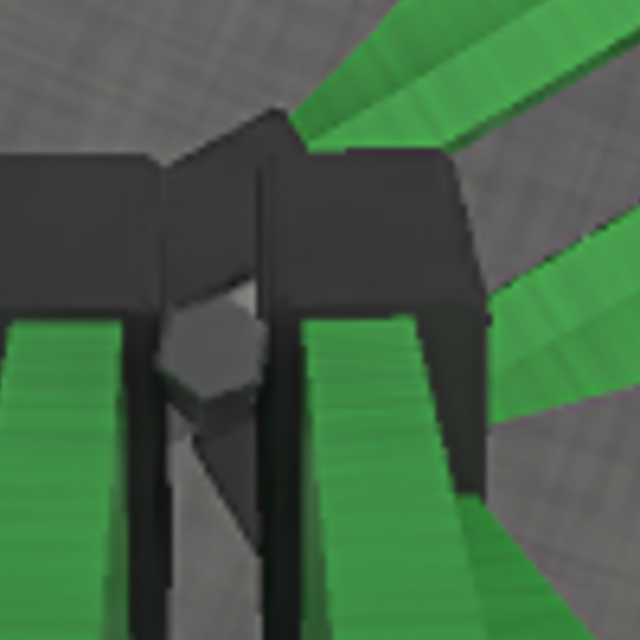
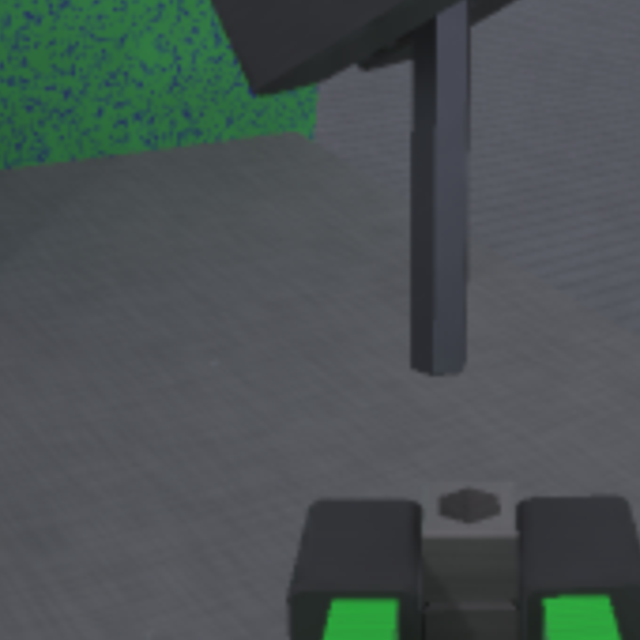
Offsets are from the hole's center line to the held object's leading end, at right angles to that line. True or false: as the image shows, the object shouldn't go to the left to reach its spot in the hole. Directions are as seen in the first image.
True
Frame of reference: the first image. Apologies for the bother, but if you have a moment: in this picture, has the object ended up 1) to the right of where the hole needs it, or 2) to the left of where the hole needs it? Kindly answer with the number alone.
2
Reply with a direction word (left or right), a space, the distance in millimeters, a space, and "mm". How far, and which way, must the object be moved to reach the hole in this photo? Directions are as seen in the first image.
right 2.6 mm
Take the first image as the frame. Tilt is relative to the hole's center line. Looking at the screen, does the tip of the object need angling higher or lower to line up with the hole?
Lower
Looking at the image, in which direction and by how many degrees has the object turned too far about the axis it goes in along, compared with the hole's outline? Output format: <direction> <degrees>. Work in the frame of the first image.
clockwise 8.7
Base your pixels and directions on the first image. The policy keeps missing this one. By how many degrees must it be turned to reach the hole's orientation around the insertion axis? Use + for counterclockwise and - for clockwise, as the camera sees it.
8.7°
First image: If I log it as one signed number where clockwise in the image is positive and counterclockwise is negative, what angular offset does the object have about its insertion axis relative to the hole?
8.7°
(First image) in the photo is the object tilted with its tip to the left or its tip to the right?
right
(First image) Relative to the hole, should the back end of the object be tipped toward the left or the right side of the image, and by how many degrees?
Toward the right side, 6.3 degrees
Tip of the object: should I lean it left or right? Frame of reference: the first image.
Left.
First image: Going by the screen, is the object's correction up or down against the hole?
The correction is up on the screen.
